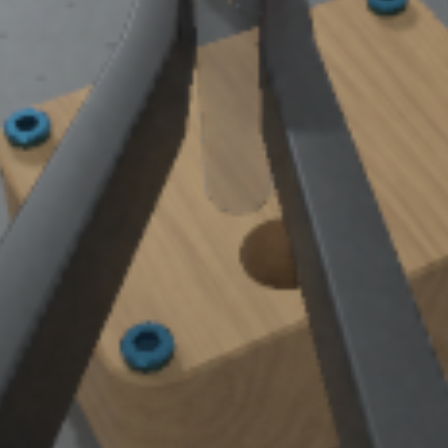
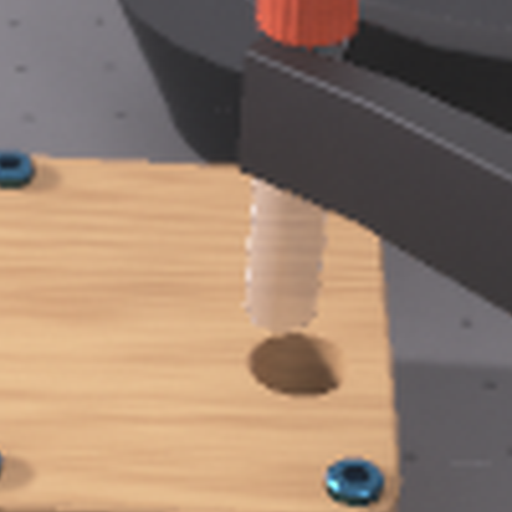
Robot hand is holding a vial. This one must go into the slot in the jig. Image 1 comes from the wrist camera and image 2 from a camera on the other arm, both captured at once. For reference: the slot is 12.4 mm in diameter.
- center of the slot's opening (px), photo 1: [286, 252]
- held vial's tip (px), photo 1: [239, 193]
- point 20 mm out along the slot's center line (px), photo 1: [282, 147]
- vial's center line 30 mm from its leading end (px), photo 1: [228, 16]
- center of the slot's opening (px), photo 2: [299, 364]
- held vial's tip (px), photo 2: [280, 312]
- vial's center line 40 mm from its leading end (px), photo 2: [308, 8]
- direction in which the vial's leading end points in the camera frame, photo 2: [-0.06, 0.76, 0.64]
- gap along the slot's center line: 11.2 mm
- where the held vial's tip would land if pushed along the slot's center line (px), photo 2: [273, 388]
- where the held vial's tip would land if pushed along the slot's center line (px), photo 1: [242, 250]
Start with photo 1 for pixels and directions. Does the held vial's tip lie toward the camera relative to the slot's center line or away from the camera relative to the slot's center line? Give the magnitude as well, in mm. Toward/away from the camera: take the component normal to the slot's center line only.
away, 0.9 mm
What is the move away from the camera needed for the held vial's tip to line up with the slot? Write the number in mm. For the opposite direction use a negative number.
-0.9
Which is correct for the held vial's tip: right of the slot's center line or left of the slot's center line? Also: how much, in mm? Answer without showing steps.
left, 5.7 mm
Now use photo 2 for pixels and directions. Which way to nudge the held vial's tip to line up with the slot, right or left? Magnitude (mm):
right, 2.8 mm
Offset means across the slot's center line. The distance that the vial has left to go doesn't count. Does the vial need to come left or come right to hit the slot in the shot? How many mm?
Right, 2.8 mm
